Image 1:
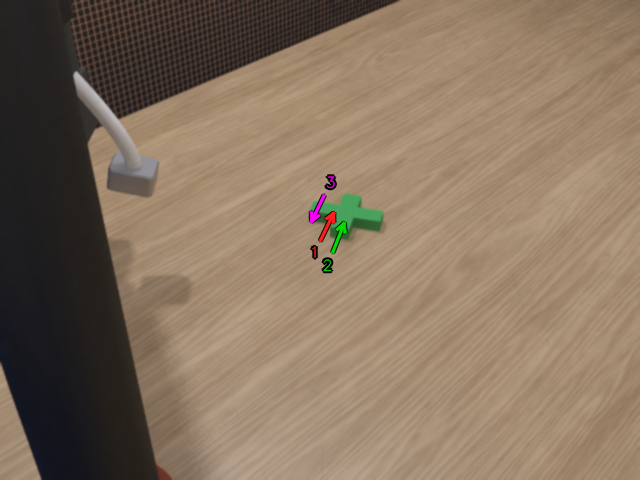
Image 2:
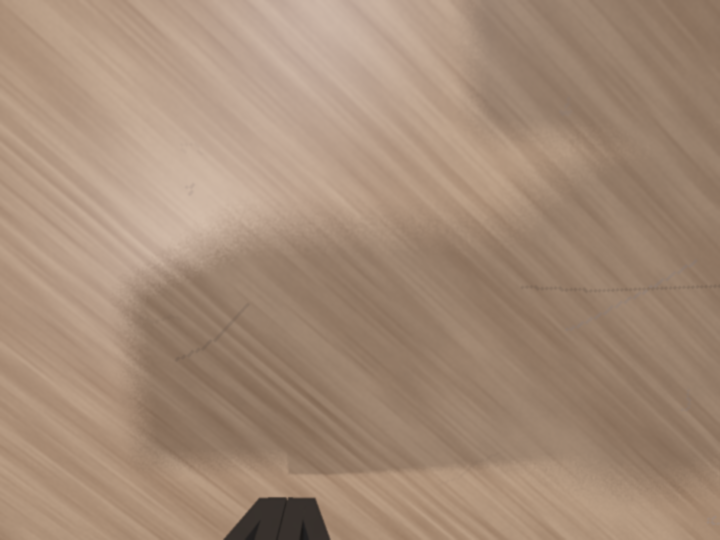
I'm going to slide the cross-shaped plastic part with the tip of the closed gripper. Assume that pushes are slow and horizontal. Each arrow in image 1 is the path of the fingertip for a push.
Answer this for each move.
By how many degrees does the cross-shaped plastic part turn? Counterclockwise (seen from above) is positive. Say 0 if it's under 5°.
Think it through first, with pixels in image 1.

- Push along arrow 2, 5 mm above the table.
Center of mass: (346, 215)
Path: (332, 252) to (344, 223)
The line of the push goes through the center of mass.
That leaves almost no lever to turn it.
Answer: 0
